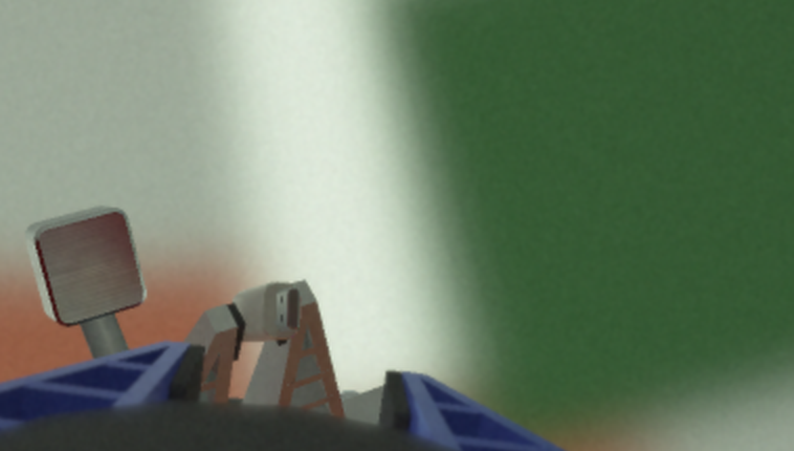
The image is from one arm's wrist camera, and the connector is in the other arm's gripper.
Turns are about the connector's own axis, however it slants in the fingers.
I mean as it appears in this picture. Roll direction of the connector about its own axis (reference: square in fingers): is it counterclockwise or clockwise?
Clockwise
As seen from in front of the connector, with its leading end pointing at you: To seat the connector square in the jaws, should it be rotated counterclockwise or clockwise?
Counterclockwise
